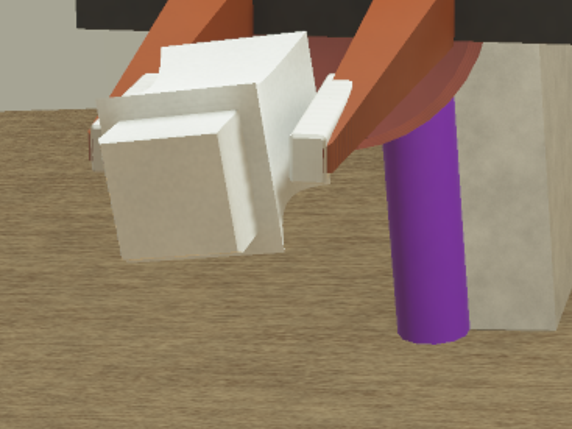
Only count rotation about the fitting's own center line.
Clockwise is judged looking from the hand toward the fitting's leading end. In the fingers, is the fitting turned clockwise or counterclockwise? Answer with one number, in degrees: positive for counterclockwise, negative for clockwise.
-9
